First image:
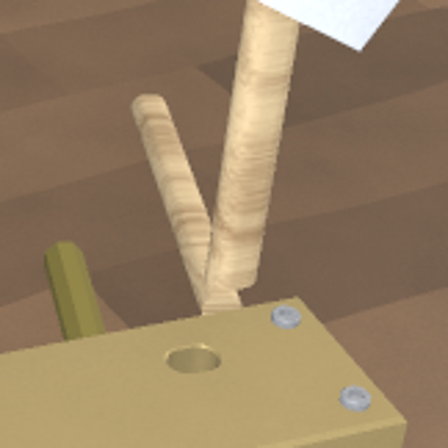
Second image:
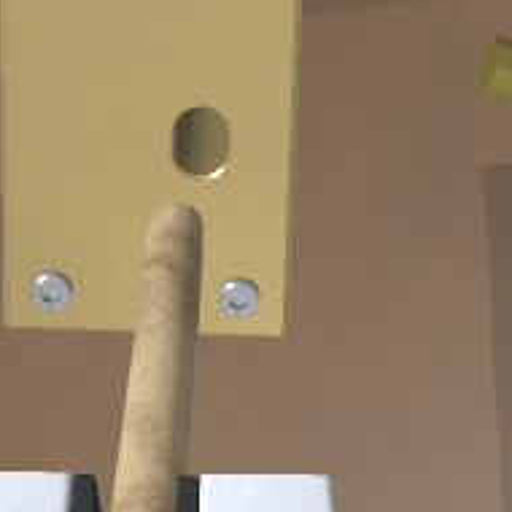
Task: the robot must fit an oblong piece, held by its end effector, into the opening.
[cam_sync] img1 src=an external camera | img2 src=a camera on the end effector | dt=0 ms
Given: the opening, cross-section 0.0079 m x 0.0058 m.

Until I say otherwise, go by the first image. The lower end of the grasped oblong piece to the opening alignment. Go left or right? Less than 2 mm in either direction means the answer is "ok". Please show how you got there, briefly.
Tip at (229, 278), opening at (193, 358)
Gap along the axis ≈ 15.0 mm
Pushed straight in, it lands at (216, 362)
Its miss has a component of 23.2 px right
Scale that way ≈ 6.94 px/mm
Offset = 23.2 / 6.94 = 3.3 mm
Answer: left
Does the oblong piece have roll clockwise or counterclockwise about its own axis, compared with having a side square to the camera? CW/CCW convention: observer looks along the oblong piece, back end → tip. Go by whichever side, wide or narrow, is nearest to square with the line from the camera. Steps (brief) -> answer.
Across its tip, its midline runs from (206, 283) to (252, 273)
Square to the camera, that would run from (203, 274) to (256, 282)
So it's rolled about 34° counterclockwise
Answer: counterclockwise
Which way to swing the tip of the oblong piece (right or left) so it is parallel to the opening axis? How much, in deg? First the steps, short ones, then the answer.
Tip at (229, 278)
30 mm back along its center line: (260, 92)
If it were straight, that would be at (260, 92)
The difference has a component of 0.0 px left
At about 7.71 px/mm, that's 0.0 / 7.71 = 0.0 mm
Its back end leans asin(0.0 / 30) = 0° that way
Answer: 0°
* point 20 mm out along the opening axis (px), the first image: (210, 245)
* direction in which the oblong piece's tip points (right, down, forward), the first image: [-0.04, 0.82, 0.57]
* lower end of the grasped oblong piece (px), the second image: (176, 237)
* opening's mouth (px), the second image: (201, 142)
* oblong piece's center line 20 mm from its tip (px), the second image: (165, 353)
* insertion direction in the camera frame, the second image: [0.03, -0.26, 0.96]
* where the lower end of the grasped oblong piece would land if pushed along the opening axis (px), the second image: (183, 166)
